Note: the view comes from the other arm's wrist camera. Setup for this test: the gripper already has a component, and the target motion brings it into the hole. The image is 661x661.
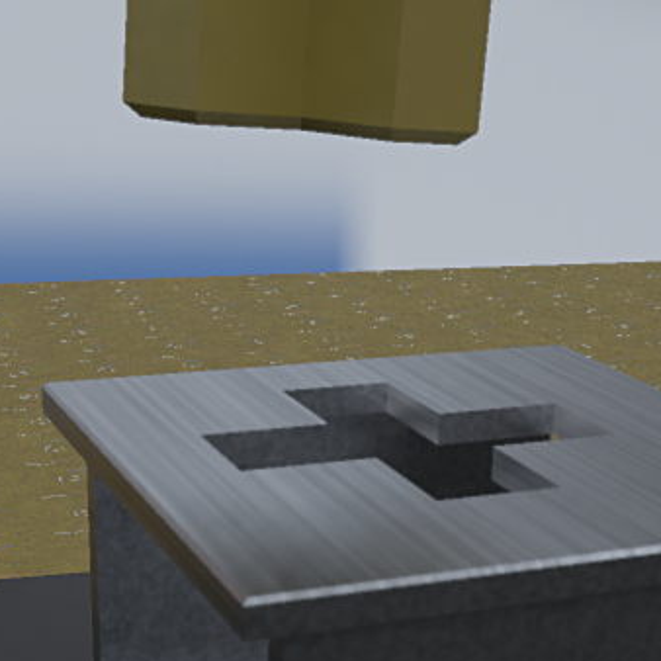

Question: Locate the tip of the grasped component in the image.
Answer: (305,128)

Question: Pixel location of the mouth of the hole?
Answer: (409,434)

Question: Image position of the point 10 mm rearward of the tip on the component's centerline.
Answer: (313,14)

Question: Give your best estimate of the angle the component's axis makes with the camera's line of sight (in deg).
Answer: 88.0°

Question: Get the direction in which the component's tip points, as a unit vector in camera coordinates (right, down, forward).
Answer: [-0.08, 0.95, 0.29]

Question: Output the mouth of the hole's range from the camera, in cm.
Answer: 14.5 cm

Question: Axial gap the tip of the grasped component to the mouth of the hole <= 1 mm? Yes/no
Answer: No

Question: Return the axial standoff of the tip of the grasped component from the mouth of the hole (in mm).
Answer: 22.7 mm

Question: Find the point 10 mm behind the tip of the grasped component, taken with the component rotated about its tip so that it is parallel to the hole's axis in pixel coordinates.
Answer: (306,14)

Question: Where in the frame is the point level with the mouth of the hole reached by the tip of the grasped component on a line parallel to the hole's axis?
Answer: (302,370)

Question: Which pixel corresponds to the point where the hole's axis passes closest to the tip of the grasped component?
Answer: (419,161)

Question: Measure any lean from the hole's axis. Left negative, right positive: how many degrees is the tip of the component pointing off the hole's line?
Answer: -3.4°

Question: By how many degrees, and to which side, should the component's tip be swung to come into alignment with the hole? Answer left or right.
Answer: 3.4 degrees, right

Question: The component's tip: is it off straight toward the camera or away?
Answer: Toward, by 4.3°.

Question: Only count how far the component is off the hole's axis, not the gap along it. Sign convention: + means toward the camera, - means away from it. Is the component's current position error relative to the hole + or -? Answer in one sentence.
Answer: The error is -.

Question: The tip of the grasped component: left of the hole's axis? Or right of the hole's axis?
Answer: Left

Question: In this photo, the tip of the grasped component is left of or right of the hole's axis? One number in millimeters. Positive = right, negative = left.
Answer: -9.8

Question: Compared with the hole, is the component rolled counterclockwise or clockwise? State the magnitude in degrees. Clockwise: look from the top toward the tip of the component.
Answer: Counterclockwise, 20.2°

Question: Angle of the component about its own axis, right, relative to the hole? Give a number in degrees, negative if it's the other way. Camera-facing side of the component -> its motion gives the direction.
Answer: 20.2
